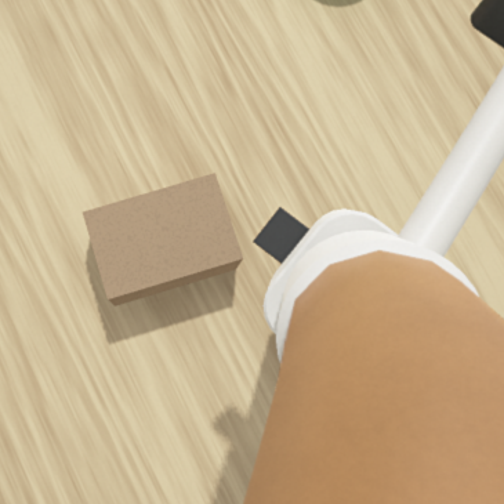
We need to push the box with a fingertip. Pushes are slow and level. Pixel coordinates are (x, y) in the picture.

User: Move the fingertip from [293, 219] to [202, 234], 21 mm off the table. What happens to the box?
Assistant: It slides along with almost no turn.
